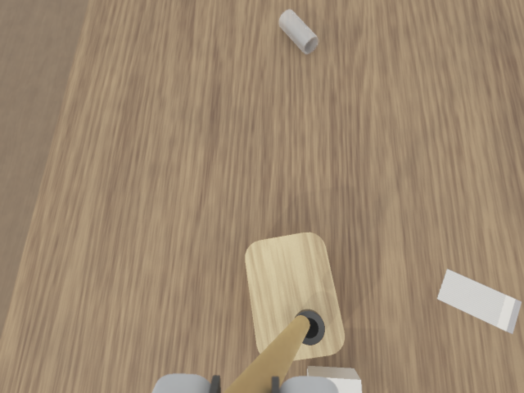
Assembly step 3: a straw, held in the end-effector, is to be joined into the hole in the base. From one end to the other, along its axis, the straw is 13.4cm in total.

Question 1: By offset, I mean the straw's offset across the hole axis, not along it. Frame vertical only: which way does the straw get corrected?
Toward the bottom

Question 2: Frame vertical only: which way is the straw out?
Toward the top

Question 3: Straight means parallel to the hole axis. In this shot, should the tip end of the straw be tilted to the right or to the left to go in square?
It should be tilted to the left.

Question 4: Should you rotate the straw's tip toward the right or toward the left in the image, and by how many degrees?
Toward the left, 7.4°

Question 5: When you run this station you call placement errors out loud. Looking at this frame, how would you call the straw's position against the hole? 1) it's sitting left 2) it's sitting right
1

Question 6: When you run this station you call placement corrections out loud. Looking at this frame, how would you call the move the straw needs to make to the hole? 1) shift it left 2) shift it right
2
